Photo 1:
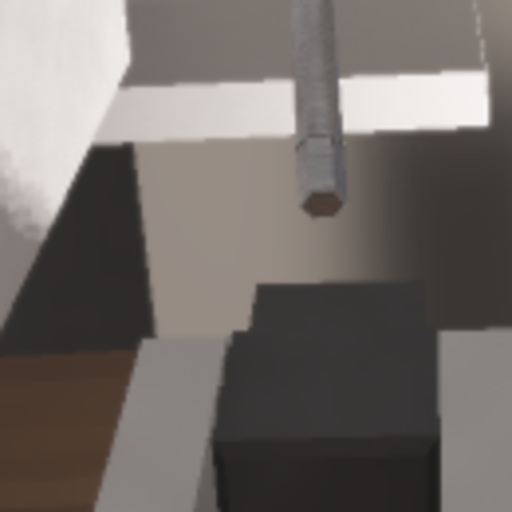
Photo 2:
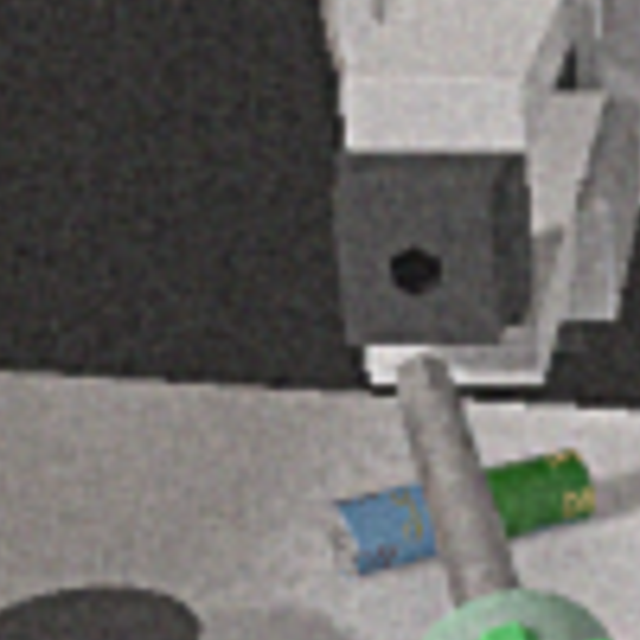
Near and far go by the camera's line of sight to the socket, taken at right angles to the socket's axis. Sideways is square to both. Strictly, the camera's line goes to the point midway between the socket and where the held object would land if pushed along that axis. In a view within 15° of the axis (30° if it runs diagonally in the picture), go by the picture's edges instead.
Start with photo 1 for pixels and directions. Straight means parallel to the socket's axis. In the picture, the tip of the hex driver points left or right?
right
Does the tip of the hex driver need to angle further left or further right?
Further left
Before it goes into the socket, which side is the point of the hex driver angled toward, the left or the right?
It's angled toward the right.
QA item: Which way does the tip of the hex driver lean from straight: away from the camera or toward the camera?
The tip leans 15° away from the camera.
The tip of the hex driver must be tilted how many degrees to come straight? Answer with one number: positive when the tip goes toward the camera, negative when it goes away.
+15°
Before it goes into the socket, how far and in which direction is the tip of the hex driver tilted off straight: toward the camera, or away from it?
15° away from the camera
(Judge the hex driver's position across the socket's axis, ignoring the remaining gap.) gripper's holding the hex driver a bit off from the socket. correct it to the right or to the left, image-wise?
to the right
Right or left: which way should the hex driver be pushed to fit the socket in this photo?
It should be pushed to the right.
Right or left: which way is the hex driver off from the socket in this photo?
It's off to the left.
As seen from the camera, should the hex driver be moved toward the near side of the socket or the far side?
far
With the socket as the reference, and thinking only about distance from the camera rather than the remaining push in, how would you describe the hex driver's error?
Closer to the camera than the target
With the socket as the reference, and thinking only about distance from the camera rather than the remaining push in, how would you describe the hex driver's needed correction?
Further from the camera
